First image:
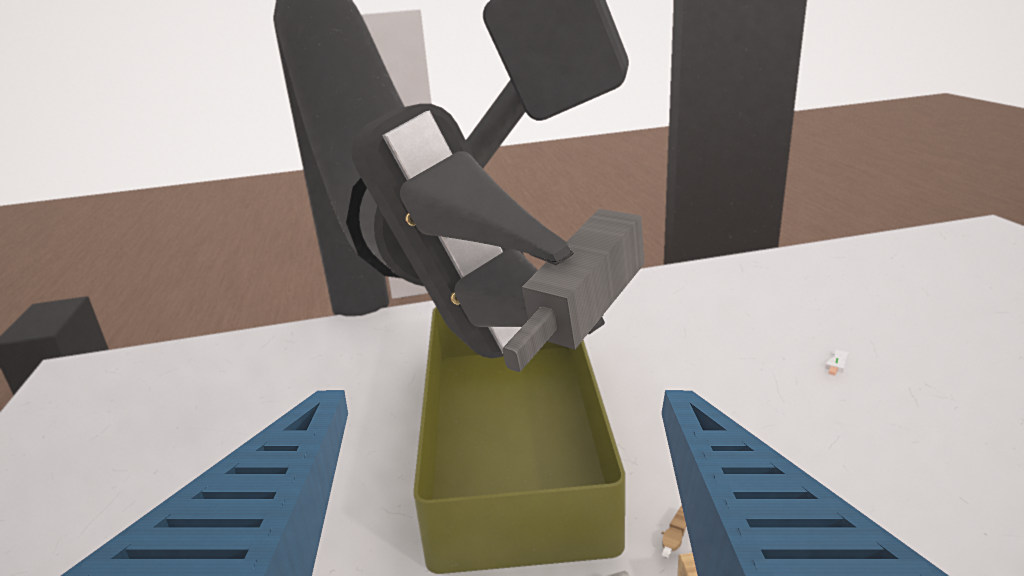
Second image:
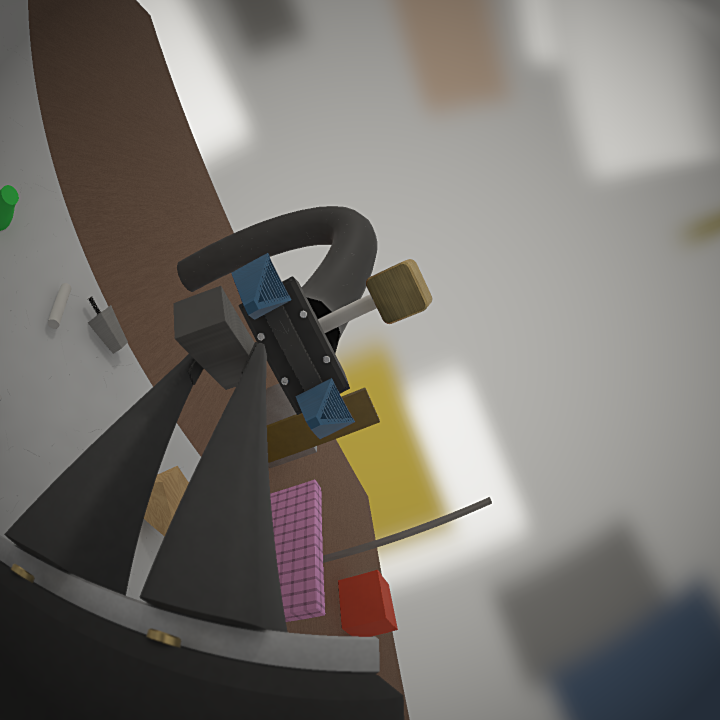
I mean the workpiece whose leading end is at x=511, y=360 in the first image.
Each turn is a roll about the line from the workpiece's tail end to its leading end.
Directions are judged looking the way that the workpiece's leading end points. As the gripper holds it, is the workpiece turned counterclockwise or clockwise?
counterclockwise

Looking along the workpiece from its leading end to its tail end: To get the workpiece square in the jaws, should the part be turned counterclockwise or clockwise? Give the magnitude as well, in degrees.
19° counterclockwise

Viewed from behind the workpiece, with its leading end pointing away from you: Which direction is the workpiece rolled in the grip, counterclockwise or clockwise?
counterclockwise

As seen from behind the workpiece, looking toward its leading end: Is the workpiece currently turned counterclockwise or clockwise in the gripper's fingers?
counterclockwise
